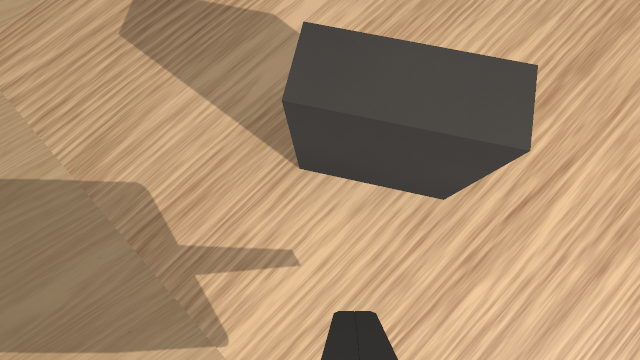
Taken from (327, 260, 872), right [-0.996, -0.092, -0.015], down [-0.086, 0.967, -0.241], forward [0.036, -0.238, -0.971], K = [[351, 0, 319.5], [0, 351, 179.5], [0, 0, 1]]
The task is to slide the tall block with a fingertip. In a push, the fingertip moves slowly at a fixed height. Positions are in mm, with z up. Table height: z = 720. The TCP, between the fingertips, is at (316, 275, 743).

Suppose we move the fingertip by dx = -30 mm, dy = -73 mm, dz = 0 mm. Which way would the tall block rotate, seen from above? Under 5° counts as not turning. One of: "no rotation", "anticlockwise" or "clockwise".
anticlockwise
